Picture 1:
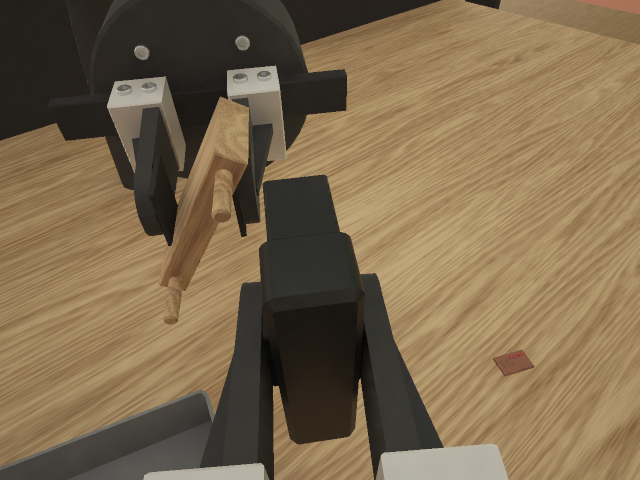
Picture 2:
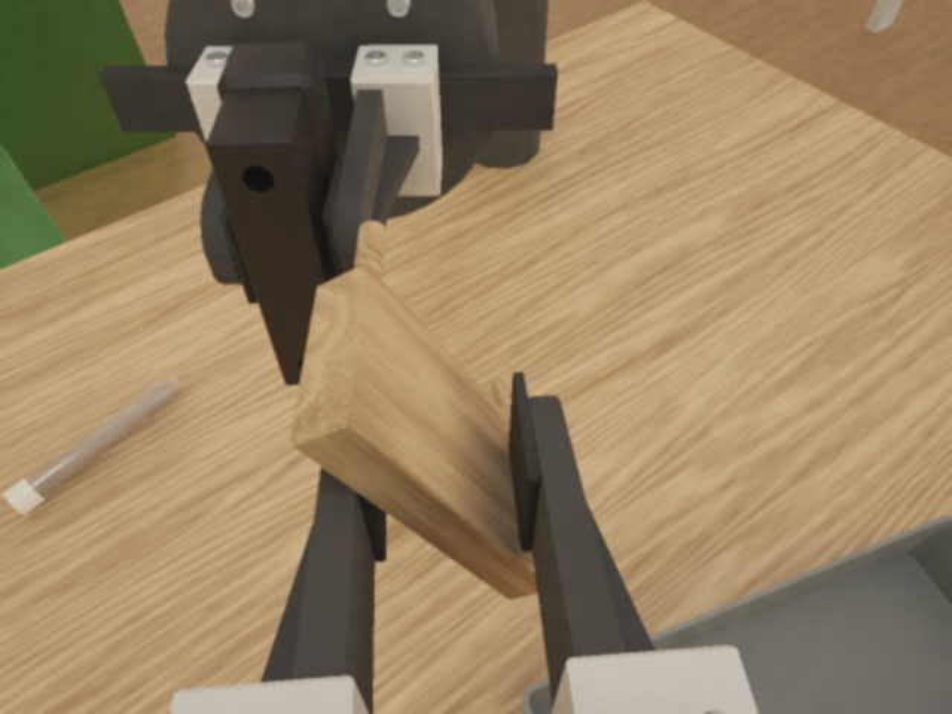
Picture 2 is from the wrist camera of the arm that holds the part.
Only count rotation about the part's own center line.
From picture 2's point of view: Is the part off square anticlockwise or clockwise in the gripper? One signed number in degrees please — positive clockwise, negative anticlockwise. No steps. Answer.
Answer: -29
